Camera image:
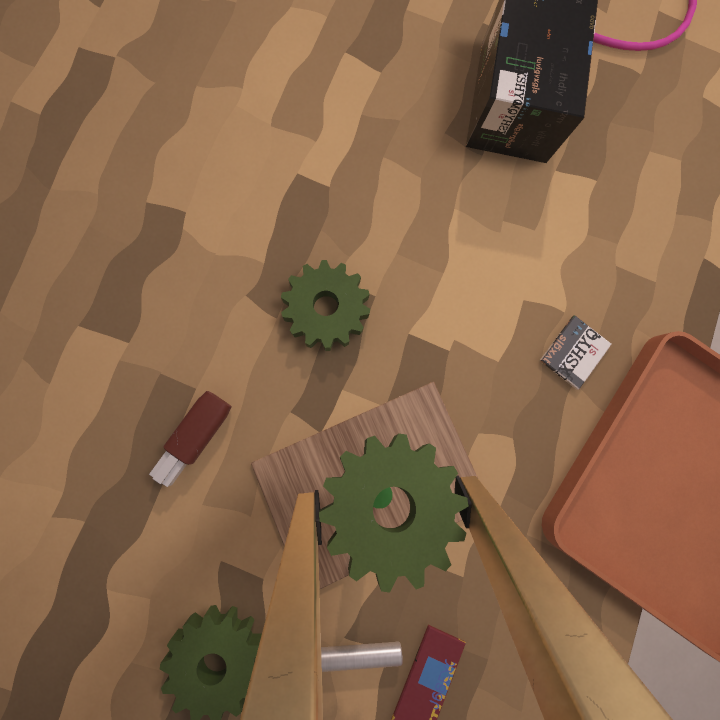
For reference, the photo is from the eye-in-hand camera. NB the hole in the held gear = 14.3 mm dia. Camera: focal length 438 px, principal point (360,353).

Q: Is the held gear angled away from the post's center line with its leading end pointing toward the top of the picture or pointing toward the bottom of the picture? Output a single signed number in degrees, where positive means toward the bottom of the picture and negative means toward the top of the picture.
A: 7.2
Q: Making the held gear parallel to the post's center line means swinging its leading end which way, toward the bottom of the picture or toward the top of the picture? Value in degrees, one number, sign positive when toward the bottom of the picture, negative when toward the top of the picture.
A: -7.2
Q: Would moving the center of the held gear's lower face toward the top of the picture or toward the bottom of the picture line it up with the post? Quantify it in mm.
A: down, 1.2 mm
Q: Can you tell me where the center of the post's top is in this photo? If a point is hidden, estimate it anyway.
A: (379,495)
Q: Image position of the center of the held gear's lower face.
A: (390,506)
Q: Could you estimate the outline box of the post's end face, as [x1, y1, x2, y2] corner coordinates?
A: [366, 481, 392, 508]
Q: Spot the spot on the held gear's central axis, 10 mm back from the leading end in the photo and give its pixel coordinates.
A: (393,508)
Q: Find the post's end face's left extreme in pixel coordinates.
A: (366,495)
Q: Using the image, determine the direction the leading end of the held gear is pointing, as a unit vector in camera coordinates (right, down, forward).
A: [-0.06, 0.26, 0.96]
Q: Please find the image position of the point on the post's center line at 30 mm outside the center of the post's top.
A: (388,510)
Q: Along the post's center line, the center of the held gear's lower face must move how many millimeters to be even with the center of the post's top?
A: Can't tell exactly when looking along the axis: probably 15 to 36 mm. A side view would help.
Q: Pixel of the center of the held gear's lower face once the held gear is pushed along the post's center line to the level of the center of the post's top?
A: (381,492)
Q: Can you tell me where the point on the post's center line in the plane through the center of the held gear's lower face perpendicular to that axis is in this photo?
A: (387,510)
